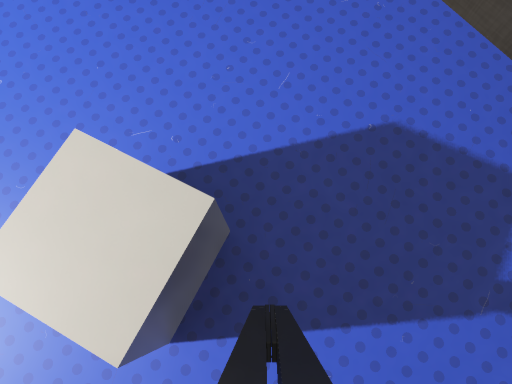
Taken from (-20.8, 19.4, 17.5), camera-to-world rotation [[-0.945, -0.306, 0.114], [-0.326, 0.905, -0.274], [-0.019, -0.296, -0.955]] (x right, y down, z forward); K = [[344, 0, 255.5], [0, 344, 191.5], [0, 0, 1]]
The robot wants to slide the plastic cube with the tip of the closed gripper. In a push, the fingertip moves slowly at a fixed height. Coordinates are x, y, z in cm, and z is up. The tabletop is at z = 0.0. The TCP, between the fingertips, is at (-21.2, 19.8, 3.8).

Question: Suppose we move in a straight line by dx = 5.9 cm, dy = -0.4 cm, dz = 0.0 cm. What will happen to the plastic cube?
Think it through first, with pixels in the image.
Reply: The push goes from (269, 312) to (132, 251).
In the image, it goes mostly left.
The center of mass is at (127, 248). Projected to the push's height, it's at (119, 245).
The push's line passes through the center of mass.
Pushing left, through the center of mass, slides it with almost no turn.
Answer: It slides along with almost no turn.

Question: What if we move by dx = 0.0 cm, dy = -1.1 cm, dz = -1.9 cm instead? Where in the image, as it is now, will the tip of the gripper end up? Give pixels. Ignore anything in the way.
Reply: (276, 285)

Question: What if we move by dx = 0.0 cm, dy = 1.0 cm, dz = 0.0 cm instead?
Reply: (261, 340)

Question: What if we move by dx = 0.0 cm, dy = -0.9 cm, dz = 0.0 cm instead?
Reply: (277, 288)
